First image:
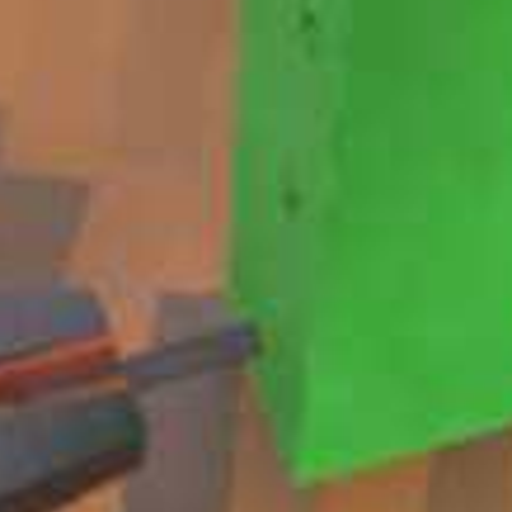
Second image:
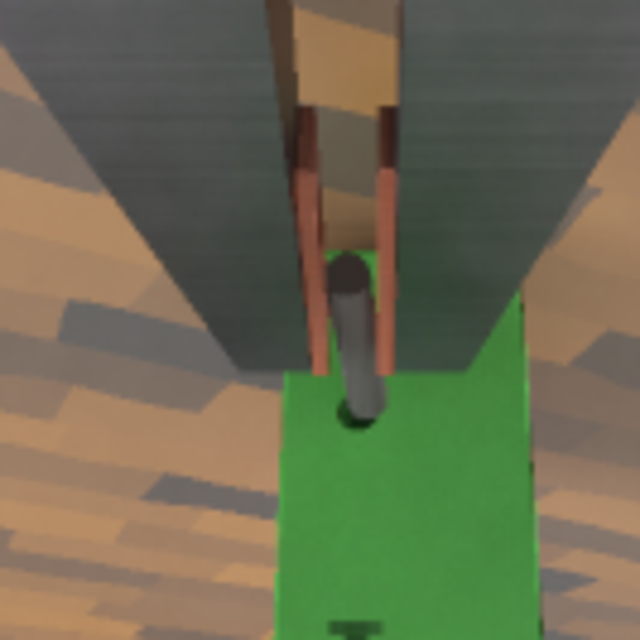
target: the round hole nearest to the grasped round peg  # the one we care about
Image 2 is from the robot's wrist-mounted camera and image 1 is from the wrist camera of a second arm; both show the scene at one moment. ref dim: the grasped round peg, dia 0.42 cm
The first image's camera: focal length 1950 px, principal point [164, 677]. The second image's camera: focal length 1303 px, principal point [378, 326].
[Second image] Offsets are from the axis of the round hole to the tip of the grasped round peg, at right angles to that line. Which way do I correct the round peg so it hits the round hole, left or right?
left
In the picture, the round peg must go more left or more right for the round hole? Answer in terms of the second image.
More left
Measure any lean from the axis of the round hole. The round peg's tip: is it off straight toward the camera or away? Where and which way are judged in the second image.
Away, by 3°.
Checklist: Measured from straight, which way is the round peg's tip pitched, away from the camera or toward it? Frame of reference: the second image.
The tip is pitched 3° away from the camera.
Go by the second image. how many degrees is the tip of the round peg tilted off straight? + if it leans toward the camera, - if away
-3°
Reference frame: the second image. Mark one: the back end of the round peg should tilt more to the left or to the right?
right
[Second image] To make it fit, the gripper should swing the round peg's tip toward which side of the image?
Left
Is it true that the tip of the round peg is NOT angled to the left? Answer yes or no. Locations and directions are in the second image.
yes
